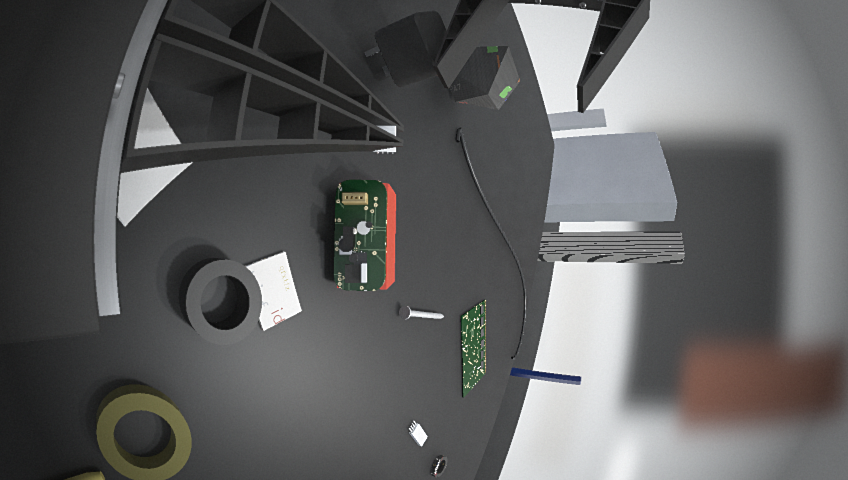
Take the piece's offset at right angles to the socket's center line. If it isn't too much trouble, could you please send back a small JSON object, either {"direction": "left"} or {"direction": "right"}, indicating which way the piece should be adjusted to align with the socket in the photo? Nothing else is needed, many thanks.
{"direction": "left"}
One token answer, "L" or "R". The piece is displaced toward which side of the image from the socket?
R
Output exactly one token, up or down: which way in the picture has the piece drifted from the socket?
up
